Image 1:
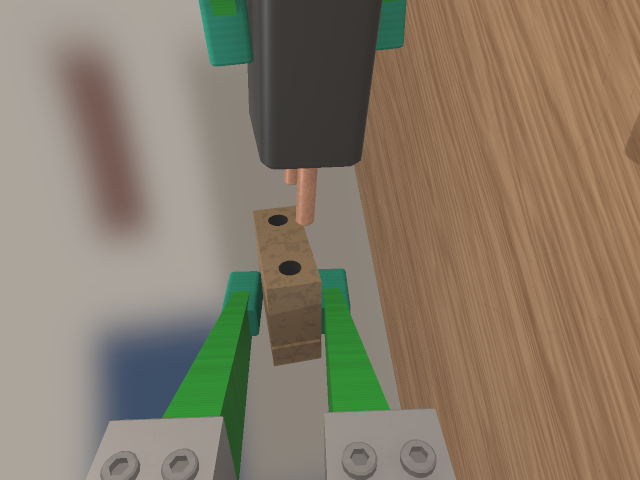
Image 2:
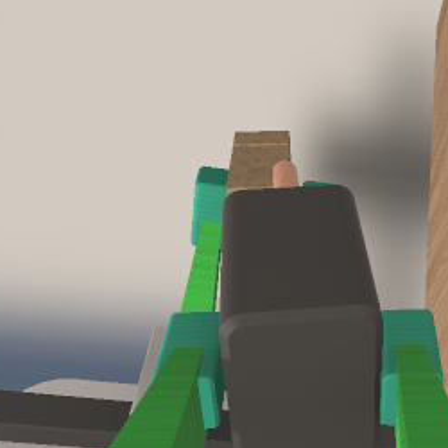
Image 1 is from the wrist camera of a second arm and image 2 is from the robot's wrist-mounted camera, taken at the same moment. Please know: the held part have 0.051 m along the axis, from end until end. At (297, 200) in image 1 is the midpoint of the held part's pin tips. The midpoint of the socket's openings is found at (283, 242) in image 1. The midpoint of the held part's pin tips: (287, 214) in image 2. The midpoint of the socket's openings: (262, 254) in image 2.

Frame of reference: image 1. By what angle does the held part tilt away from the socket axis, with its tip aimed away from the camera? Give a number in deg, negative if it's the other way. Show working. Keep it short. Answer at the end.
If it were straight, the held part would be seen about 58° from end-on
It's seen about 58° from end-on
Its tail end leans 58 - 58 = 0°
Final answer: 0
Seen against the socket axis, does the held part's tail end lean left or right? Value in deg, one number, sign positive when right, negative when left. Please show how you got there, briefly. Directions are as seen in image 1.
Tip at (297, 200)
30 mm back along its center line: (302, 80)
If it were straight, that would be at (293, 79)
The difference has a component of 8.9 px right
At about 4.71 px/mm, that's 8.9 / 4.71 = 1.9 mm
Its tail end leans asin(1.9 / 30) = 4° that way, so its tip points left
Final answer: 4
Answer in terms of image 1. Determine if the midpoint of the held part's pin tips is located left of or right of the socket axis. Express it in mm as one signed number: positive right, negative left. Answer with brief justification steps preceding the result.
Tip at (297, 200), socket at (283, 242)
Gap along the axis ≈ 3.9 mm
Pushed straight in, it lands at (298, 213)
Its miss has a component of 16.0 px right
Scale that way ≈ 4.05 px/mm
Offset = 16.0 / 4.05 = 4.0 mm
Final answer: 4.0
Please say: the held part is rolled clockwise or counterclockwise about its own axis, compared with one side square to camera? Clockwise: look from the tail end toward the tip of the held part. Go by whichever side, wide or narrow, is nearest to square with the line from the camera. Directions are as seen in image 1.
Counterclockwise
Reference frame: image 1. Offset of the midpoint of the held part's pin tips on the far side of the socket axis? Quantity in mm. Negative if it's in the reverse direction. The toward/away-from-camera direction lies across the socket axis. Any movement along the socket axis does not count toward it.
12.0
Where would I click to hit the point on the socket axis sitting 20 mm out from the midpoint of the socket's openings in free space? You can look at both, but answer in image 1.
(278, 165)
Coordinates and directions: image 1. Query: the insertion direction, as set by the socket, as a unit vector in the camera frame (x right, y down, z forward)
[0.00, 0.80, 0.60]
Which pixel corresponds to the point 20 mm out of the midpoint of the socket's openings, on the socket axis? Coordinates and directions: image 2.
(258, 315)
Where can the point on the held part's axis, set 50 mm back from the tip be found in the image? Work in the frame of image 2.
(306, 403)
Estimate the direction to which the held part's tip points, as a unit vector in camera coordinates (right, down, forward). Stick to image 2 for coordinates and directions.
[-0.14, -0.57, 0.81]
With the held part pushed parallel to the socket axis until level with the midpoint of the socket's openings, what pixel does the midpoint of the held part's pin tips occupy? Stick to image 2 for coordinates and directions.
(287, 204)
